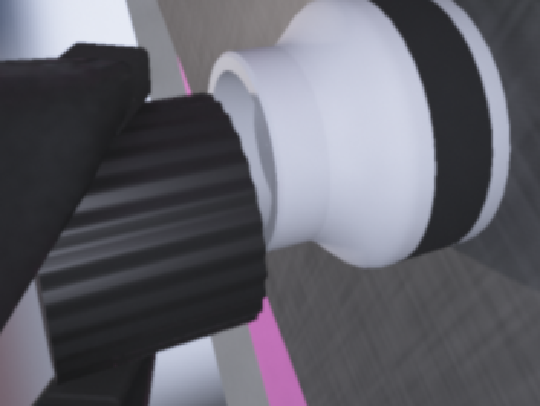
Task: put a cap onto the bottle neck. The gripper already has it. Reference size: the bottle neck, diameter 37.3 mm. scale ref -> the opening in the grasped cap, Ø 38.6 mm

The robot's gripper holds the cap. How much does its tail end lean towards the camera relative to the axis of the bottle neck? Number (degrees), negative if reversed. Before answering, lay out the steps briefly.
Leading end at [223, 207]
20 mm back along its center line: [107, 234]
If it were straight, that would be at [107, 233]
The difference has a component of 0.2 px further from the camera
At about 0.8 px/mm, that's 0.2 / 0.8 = 0.2 mm
Its tail end leans asin(0.2 / 20) = 1° that way, so its leading end points nearer to the camera
So: -1
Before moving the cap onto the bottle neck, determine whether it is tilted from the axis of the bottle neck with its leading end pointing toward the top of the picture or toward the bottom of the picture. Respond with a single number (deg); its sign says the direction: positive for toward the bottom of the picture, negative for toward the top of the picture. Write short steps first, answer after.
Leading end at [223, 207]
20 mm back along its center line: [107, 234]
If it were straight, that would be at [107, 233]
The difference has a component of 0.1 px toward the bottom of the picture
At about 5.99 px/mm, that's 0.1 / 5.99 = 0.0 mm
Its tail end leans asin(0.0 / 20) = 0° that way
So: 0
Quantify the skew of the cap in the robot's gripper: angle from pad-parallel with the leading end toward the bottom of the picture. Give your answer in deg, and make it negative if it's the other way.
0
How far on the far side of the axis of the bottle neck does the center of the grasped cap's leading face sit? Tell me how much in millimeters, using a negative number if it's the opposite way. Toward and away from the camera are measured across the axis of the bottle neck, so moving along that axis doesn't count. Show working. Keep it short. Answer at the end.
Leading end at [223, 207], bottle neck at [239, 153]
Gap along the axis ≈ 4.3 mm
Pushed straight on, it lands at [246, 201]
Its miss has a component of 2.9 px further from the camera
Scale that way ≈ 1.66 px/mm
Offset = 2.9 / 1.66 = 1.7 mm
So: 1.7
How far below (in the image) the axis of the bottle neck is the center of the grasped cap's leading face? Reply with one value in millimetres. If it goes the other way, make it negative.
9.0
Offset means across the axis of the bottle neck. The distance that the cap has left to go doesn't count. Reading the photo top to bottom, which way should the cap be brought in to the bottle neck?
Toward the top
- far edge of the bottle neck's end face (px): [213, 161]
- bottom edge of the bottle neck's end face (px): [258, 249]
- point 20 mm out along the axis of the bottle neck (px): [125, 175]
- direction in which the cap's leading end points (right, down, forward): [0.85, -0.16, 0.50]
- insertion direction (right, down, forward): [0.85, -0.16, 0.51]
